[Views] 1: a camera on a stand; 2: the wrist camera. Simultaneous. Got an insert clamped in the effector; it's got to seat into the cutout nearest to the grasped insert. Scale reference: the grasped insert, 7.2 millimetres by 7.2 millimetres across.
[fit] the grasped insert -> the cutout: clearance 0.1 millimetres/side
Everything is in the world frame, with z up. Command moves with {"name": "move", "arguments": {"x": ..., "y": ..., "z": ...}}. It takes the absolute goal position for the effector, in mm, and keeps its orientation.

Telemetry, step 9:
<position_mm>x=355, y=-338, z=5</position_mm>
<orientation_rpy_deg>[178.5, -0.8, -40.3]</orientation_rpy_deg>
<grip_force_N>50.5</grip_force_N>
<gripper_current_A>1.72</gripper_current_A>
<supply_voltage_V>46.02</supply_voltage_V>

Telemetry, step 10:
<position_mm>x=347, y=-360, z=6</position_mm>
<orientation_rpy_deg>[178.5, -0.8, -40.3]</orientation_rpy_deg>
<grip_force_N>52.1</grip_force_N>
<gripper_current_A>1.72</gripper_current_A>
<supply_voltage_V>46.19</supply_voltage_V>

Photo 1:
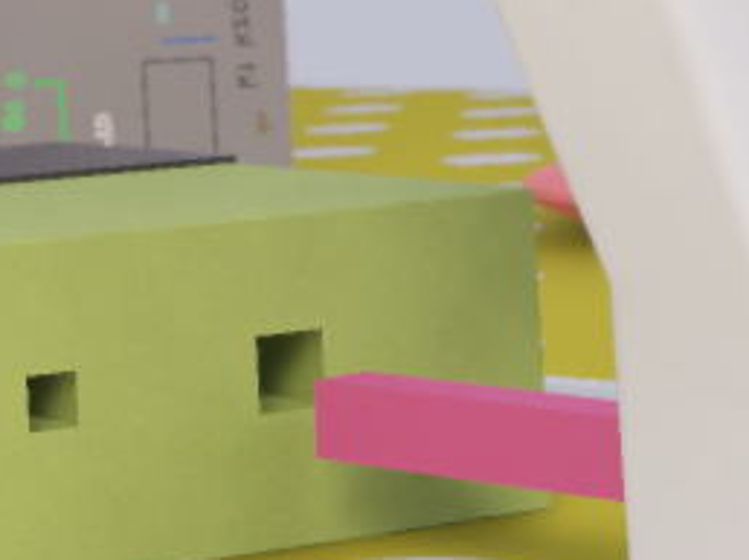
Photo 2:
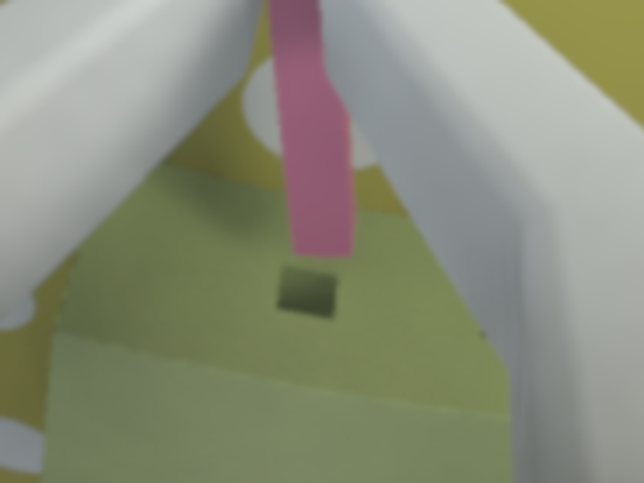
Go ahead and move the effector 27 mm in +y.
{"name": "move", "arguments": {"x": 347, "y": -333, "z": 6}}

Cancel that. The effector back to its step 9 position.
{"name": "move", "arguments": {"x": 355, "y": -338, "z": 5}}
